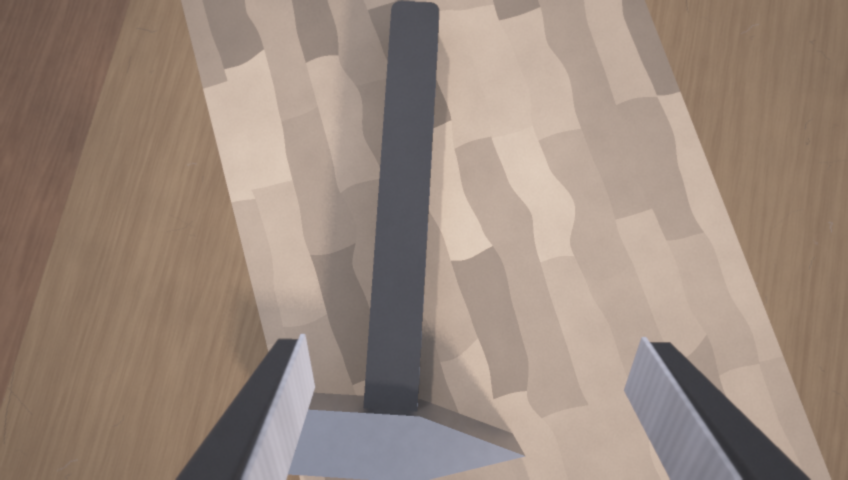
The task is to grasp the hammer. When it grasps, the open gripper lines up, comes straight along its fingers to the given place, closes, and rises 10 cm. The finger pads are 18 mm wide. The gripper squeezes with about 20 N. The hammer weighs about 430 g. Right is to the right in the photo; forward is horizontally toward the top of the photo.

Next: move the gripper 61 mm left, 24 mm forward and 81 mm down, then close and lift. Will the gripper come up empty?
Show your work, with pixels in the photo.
Open fingertips: (228, 272) and (399, 273)
Their height above the table: 14 mm
Way in: a finger hits the hammer at (400, 303).
Answer: Yes
